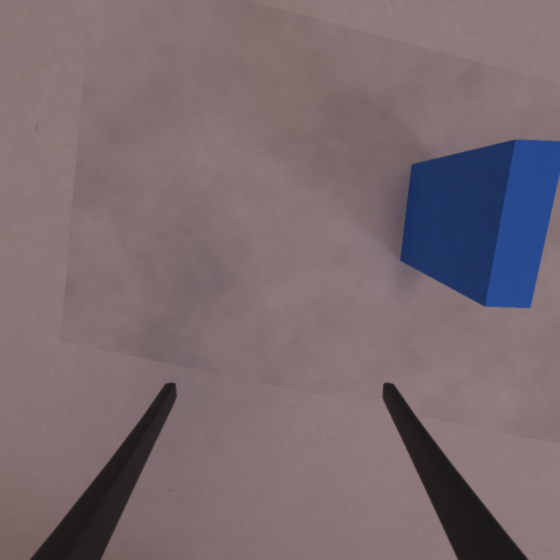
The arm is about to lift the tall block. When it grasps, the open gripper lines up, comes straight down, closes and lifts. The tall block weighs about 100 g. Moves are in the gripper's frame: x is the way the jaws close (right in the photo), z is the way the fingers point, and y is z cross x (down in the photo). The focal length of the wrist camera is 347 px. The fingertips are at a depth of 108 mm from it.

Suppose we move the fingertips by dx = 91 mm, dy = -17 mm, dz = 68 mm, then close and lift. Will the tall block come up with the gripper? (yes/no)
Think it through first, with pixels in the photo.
Open fingertips: [400, 283] and [531, 283]
Their height above the table: 67 mm
Way in: clear.
The fingers overlap it by 33 mm from their tips.
Width at the pads: 18 mm
Once gripped, the pads press on it head-on.
Weight: about 100 g
Center of mass: [457, 219], 30 mm horizontally from the middle of where it's gripped
The pads can hold that.
Answer: yes

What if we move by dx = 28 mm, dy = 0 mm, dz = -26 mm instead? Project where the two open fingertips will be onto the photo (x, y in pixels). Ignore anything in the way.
[263, 448] and [531, 449]
